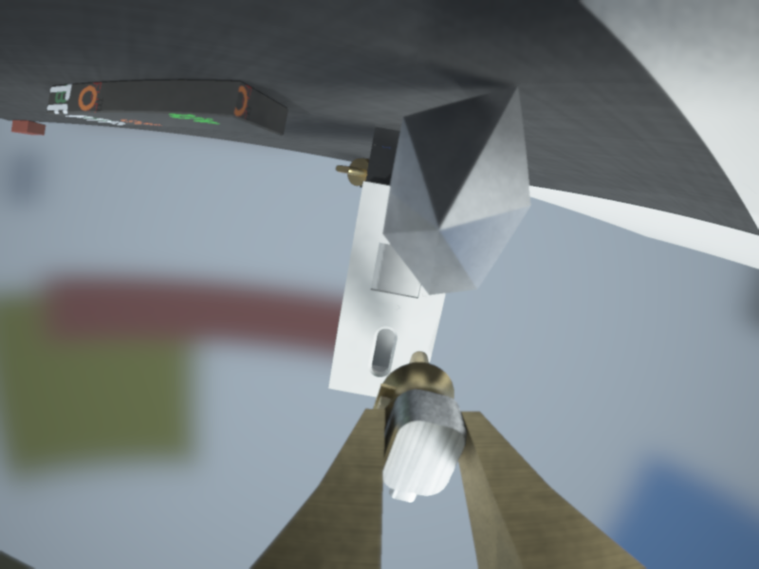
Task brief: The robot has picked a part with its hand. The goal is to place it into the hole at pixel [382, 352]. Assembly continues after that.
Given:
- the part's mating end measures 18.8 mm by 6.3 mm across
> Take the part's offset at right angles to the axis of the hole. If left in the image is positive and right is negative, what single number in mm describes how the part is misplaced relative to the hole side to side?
-11 mm

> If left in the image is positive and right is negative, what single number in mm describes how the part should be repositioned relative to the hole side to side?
+11 mm

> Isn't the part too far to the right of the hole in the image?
Yes

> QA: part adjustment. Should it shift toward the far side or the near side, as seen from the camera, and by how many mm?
Near side, 3 mm

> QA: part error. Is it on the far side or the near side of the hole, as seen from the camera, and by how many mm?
Far side, 3 mm

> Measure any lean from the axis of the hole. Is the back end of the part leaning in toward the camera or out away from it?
away

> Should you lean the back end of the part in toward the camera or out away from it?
toward

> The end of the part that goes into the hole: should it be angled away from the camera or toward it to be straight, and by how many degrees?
Away from the camera, 2°

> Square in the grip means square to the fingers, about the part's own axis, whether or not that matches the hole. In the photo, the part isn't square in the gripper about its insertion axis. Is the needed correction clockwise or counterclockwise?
Counterclockwise

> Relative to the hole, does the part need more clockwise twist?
No.
